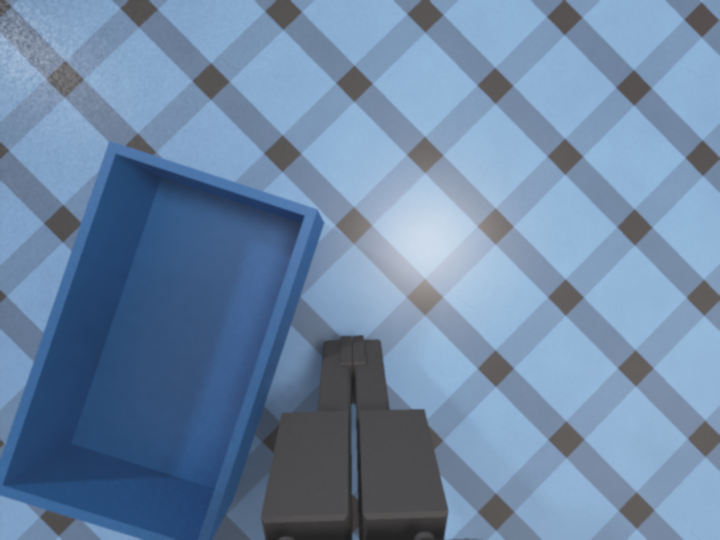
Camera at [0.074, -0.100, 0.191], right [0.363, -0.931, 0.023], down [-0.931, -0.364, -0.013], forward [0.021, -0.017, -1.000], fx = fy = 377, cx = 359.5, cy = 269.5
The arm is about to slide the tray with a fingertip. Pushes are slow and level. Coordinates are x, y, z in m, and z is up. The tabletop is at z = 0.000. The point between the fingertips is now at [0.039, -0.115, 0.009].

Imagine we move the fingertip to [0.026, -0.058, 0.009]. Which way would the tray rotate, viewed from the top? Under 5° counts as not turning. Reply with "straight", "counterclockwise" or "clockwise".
straight

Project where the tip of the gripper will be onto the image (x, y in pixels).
[231, 335]
